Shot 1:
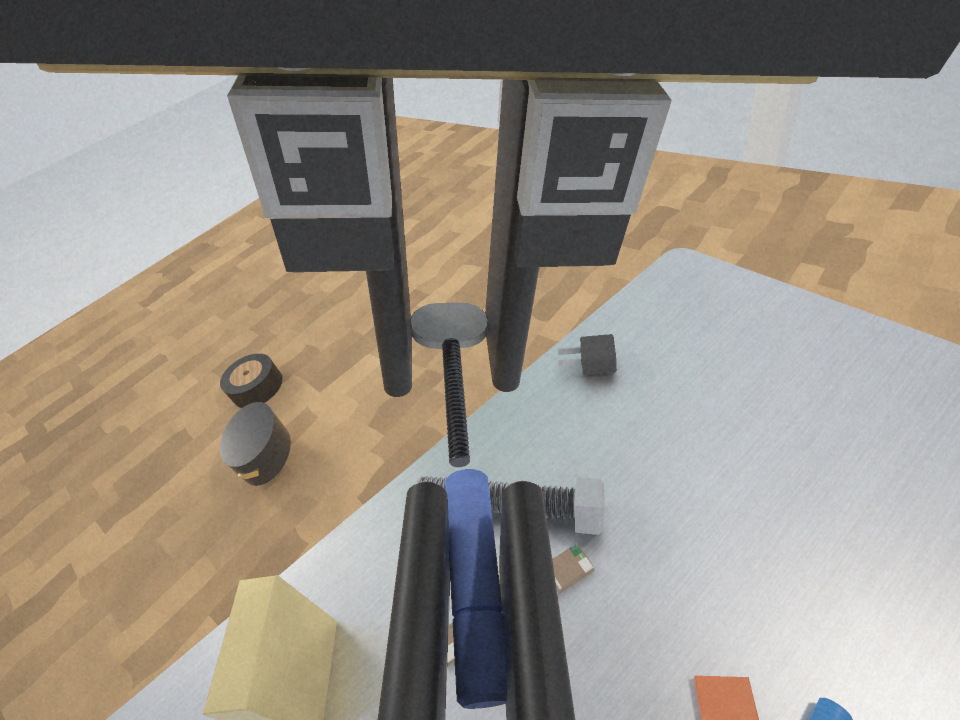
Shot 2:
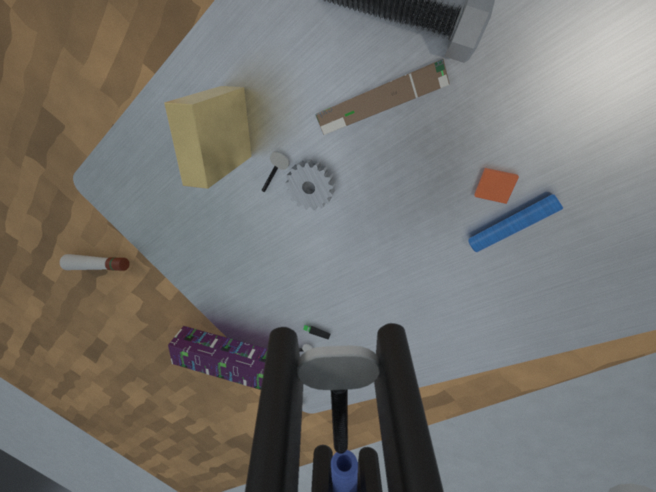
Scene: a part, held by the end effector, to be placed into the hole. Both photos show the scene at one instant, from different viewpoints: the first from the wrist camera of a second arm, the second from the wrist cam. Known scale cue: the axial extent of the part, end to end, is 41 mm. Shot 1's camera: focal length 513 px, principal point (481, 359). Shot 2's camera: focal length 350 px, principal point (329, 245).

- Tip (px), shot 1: (459, 462)
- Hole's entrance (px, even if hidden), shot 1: (466, 478)
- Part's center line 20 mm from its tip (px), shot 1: (453, 376)
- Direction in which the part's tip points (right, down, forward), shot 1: [0.09, 0.76, -0.65]
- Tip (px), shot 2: (340, 446)
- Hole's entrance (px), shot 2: (344, 463)
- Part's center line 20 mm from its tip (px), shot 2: (339, 407)
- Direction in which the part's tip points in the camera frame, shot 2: [0.03, 0.81, 0.59]
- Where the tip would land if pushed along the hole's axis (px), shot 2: (341, 454)
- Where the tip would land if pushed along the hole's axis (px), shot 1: (461, 485)
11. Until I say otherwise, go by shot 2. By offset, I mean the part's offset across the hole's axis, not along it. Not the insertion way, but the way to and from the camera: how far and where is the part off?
2.3 mm too far from the camera
